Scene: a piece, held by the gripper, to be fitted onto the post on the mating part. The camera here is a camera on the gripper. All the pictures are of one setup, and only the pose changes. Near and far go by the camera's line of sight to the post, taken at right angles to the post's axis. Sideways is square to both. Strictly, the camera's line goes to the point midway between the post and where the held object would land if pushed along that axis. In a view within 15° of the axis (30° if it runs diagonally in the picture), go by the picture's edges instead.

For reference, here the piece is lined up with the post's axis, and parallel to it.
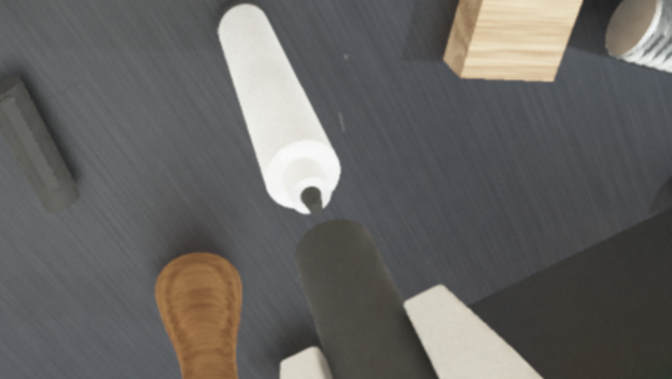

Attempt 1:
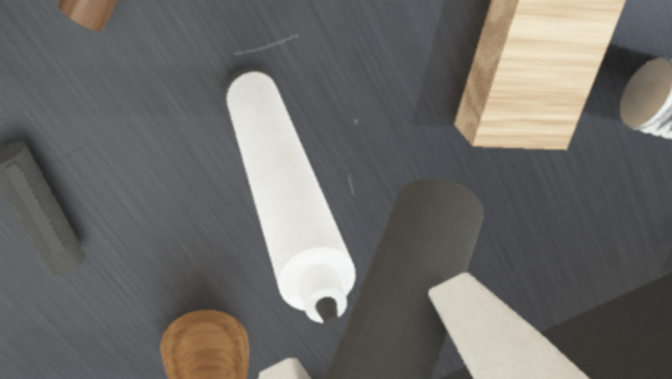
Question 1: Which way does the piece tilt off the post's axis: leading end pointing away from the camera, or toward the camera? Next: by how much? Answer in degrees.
Toward, 5°
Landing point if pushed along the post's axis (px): (430, 196)

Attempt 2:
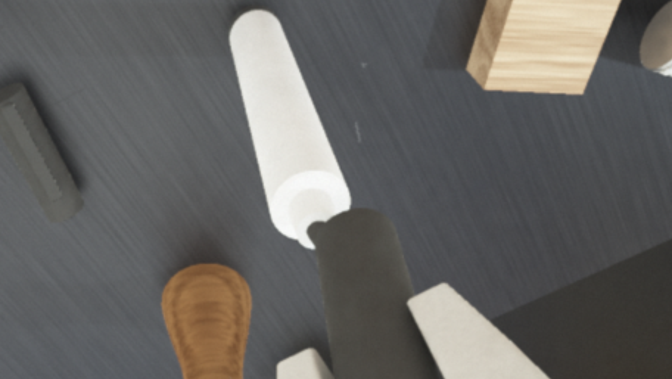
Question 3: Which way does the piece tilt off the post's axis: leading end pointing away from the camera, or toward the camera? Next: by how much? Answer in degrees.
Toward, 1°
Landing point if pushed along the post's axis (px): (351, 230)

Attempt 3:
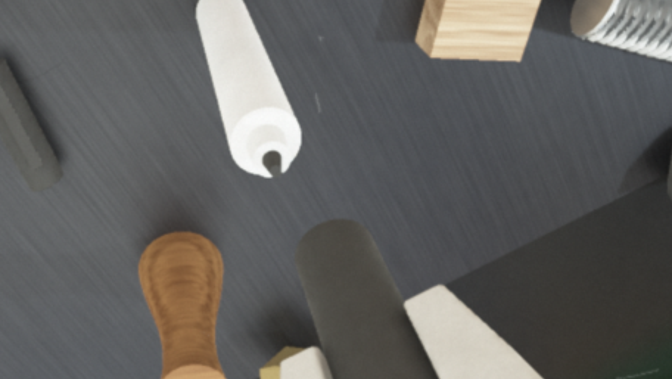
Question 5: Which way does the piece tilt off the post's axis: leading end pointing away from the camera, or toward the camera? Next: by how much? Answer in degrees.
0°
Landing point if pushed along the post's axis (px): (305, 182)

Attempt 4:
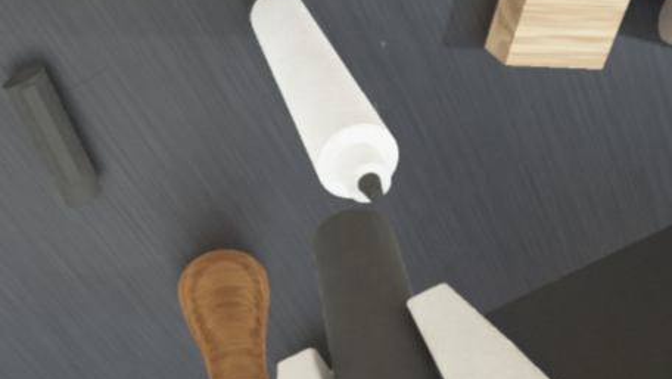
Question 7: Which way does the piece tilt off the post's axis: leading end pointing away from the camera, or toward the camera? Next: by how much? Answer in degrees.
Toward, 1°
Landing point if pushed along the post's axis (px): (343, 221)

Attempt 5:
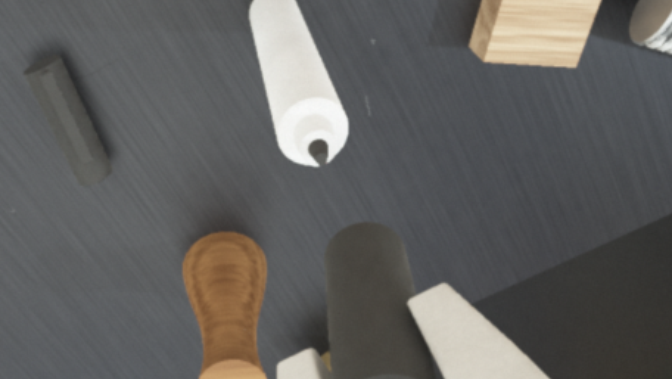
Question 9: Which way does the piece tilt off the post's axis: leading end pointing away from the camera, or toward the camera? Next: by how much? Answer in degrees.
Away, 4°
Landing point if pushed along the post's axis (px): (337, 181)

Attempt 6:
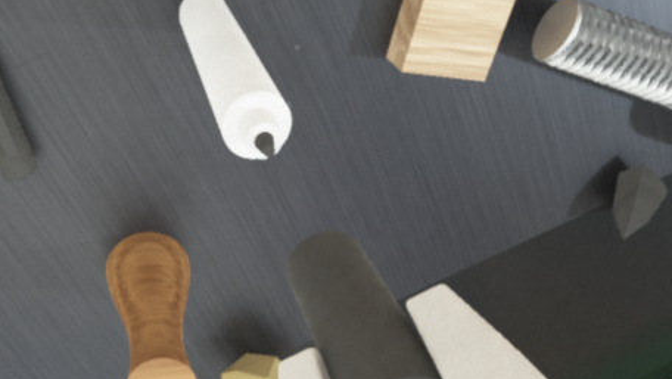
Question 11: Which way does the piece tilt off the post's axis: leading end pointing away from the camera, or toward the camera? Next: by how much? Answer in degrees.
Away, 3°
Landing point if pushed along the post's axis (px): (287, 188)

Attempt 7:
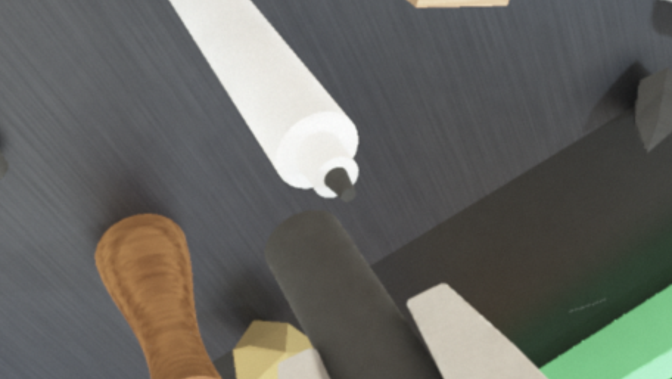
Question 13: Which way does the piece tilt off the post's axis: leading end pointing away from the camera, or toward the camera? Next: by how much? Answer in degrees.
Toward, 3°
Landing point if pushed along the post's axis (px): (301, 240)
